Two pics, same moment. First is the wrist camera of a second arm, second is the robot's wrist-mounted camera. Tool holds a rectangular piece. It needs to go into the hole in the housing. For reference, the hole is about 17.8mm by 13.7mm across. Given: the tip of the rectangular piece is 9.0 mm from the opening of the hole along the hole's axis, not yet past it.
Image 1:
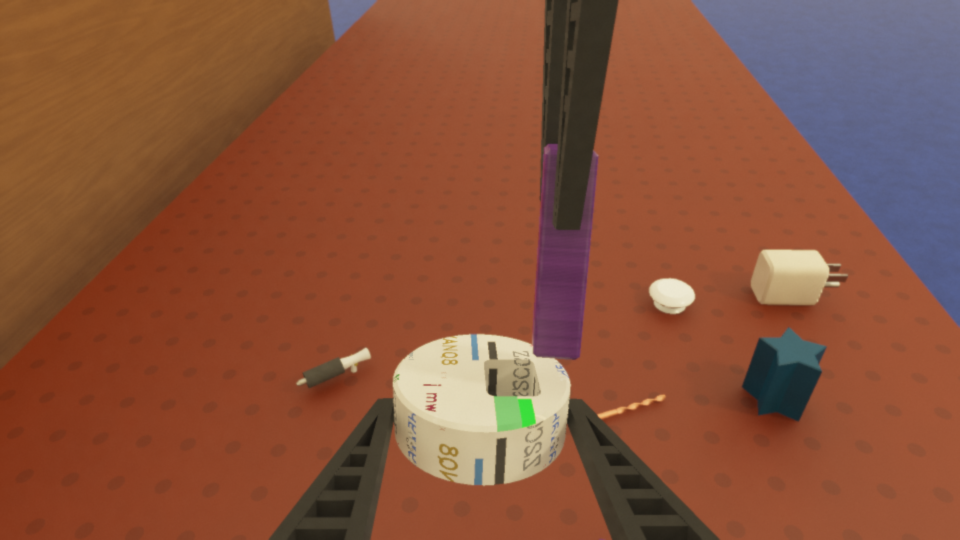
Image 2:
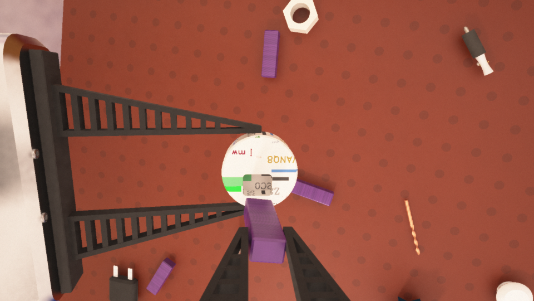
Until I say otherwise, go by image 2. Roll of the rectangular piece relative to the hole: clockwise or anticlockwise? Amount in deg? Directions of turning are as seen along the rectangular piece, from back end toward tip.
7° clockwise
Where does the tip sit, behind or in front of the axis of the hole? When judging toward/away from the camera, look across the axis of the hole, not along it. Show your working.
Image 2: tip at (257, 207), hole at (257, 185)
Image 1: tip at (554, 346), hole at (511, 377)
Let g be the gap along the axis, d the offset away from image 2's camera, and s the offset to the right in image 2
s ≈ -0.9 mm
In image 2 it looks 13.0 mm out along the axis: 0.32 g + 0.95 d + 0.01 s = 13.0
In image 1 it looks 8.4 mm out along the axis: 0.85 g + 0.11 d + 0.51 s = 8.4
Solving: g = 9.0 mm, d = 10.6 mm
Answer: Behind
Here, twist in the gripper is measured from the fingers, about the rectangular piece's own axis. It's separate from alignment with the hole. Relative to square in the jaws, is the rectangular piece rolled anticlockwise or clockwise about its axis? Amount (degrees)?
7° clockwise
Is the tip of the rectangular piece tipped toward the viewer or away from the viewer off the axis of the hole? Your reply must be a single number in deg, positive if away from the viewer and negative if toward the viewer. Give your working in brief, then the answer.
Tip at (257, 207)
50 mm back along its center line: (268, 251)
If it were straight, that would be at (261, 251)
The difference has a component of 0.8 px away from the viewer
At about 2.09 px/mm, that's 0.8 / 2.09 = 0.4 mm
Its back end leans asin(0.4 / 50) = 0° that way
Answer: 0
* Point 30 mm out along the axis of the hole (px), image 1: (517, 269)
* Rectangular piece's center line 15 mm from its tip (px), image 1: (559, 291)
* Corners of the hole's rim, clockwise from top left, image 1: (483, 359), (533, 359), (542, 396), (486, 396)
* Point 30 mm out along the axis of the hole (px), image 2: (259, 203)
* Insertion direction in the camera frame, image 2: [-0.06, -0.21, 0.98]
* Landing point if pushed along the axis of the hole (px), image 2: (257, 201)
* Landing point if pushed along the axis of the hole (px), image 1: (552, 377)
